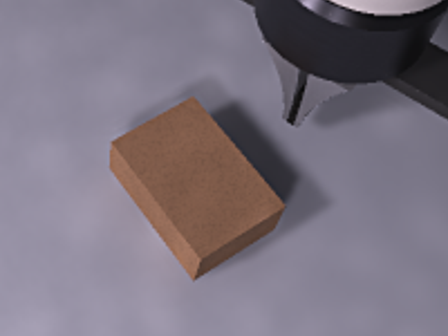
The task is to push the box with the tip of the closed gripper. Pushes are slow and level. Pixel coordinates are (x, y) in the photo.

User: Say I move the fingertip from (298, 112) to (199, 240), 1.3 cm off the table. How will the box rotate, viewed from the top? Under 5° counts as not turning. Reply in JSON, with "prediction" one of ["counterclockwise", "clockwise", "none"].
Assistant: {"prediction": "clockwise"}
